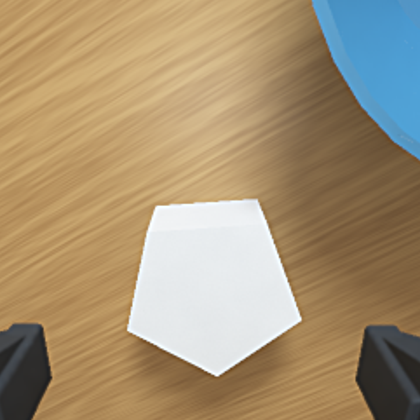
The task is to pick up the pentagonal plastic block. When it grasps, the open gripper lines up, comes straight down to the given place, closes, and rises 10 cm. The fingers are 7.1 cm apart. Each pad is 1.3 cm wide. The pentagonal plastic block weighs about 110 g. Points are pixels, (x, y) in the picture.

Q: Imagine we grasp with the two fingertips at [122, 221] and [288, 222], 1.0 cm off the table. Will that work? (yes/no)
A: yes
